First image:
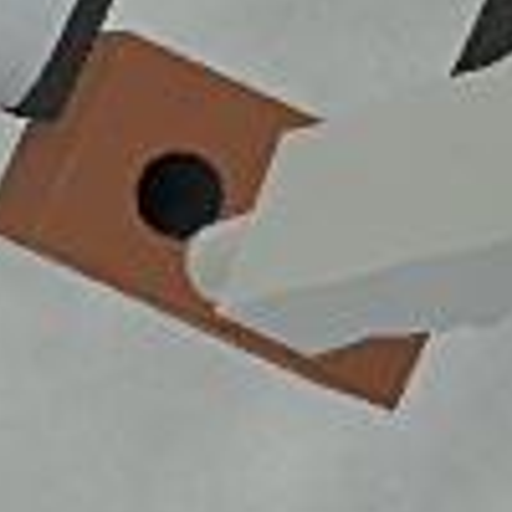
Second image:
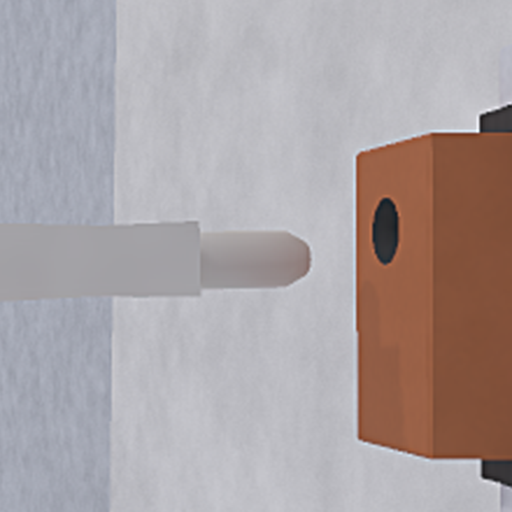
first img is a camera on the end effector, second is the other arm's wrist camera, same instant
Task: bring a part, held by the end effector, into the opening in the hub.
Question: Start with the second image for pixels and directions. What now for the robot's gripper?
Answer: Swing the part's tail end 12° away from the camera, pivoting on its tip. Move the part 2.3 mm up in the image and 3.4 mm towards the camera. Then slide it straight in.
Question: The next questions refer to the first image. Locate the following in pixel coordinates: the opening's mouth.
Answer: (179, 195)
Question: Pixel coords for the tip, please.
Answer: (214, 266)
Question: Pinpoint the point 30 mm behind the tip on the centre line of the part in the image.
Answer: (434, 205)
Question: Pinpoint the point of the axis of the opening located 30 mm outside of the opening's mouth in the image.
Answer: (332, 224)
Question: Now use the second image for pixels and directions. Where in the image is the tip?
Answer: (301, 258)
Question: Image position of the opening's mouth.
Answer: (385, 231)
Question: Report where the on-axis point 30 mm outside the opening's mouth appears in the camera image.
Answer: (30, 232)
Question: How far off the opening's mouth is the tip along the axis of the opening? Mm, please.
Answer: 5.9 mm
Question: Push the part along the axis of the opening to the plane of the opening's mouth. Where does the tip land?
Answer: (369, 258)
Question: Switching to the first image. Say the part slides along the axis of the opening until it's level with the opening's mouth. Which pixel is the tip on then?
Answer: (187, 259)
